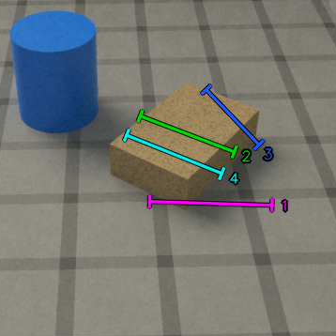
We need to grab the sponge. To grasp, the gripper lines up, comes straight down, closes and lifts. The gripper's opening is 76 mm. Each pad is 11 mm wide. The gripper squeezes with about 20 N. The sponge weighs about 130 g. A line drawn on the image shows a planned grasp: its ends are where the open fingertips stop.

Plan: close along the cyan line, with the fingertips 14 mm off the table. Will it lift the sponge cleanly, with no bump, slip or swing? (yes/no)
yes
